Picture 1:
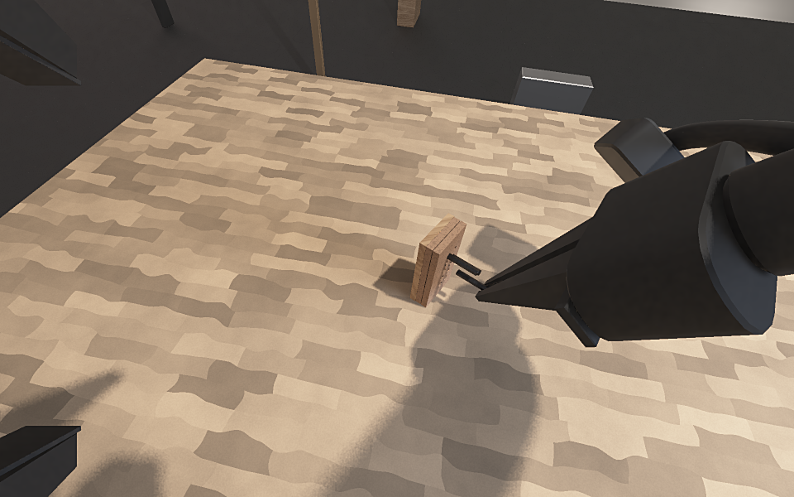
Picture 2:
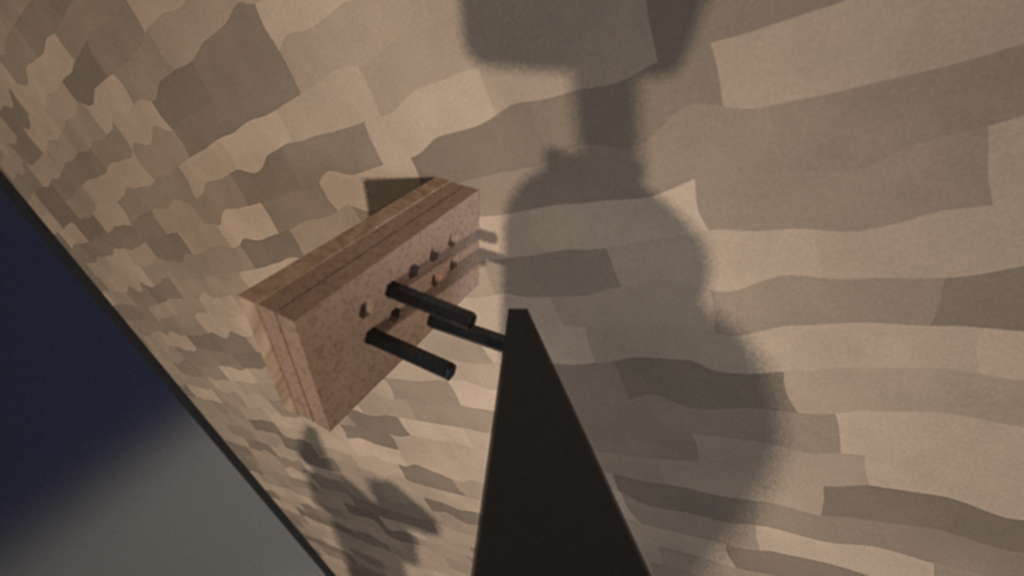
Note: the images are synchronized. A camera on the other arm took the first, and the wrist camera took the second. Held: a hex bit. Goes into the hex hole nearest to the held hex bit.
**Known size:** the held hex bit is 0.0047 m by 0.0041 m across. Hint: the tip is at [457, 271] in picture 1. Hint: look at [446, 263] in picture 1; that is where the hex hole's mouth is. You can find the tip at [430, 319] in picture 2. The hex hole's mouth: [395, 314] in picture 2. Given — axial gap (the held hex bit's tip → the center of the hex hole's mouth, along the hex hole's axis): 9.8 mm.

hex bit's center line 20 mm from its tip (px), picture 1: [480, 285]
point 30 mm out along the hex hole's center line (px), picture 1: [481, 284]
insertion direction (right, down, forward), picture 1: [-0.79, -0.50, 0.35]
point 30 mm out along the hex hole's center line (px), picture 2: [491, 355]
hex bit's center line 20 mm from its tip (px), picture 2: [498, 342]
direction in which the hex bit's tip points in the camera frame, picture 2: [-0.90, -0.26, 0.34]
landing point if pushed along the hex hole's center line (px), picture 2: [401, 307]
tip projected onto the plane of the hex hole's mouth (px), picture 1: [446, 265]

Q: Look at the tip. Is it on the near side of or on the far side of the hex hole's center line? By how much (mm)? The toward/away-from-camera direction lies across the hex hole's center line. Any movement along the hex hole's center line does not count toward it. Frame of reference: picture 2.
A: far side, 1.2 mm

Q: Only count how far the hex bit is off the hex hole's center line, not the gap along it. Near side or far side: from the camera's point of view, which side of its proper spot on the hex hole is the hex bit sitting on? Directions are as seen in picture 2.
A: Far side

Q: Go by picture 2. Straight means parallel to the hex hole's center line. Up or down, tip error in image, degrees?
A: Down 3°

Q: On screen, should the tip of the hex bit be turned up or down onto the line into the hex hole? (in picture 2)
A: up

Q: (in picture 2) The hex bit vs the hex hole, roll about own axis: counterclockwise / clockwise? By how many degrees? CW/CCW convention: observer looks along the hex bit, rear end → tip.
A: 0 deg

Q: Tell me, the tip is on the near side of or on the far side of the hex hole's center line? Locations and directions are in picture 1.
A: far side

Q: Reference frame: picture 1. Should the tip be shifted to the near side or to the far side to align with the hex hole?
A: near side
